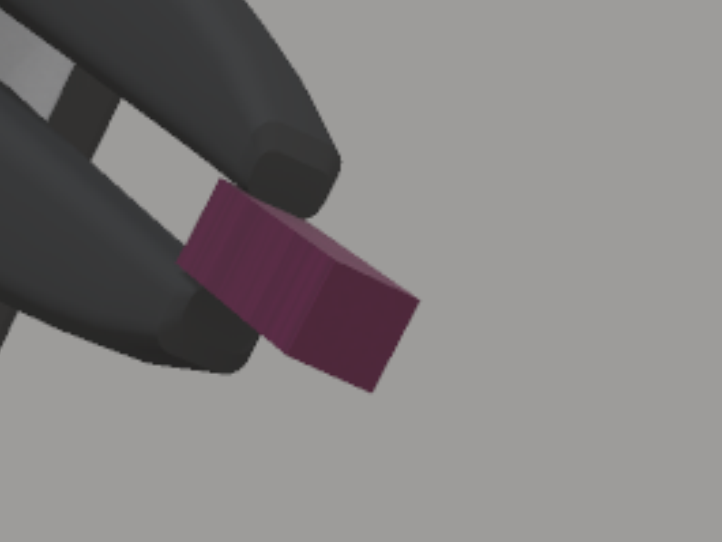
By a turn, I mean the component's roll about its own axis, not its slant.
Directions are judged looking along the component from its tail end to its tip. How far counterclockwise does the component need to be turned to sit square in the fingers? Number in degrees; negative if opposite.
-2
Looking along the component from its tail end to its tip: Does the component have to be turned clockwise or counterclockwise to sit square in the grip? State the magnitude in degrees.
clockwise, 2 degrees
